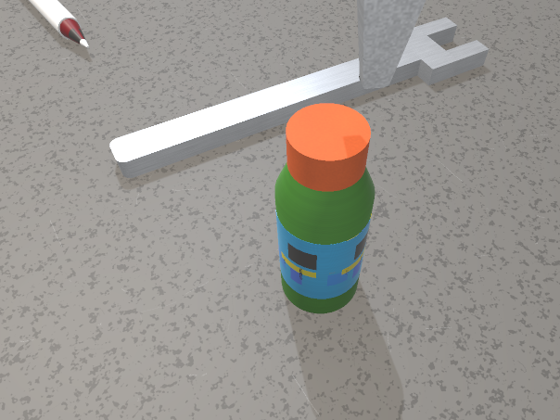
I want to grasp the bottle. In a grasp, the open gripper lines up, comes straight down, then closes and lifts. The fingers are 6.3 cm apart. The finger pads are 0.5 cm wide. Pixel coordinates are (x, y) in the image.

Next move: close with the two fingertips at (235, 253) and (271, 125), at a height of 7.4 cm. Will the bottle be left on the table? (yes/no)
yes
